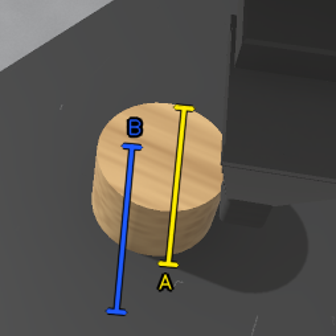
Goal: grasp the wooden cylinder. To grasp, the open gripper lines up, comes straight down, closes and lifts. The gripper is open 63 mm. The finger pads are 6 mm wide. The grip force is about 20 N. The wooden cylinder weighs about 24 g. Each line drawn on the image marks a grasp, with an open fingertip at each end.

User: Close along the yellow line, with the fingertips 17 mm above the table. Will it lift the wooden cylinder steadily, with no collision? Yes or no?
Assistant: Yes
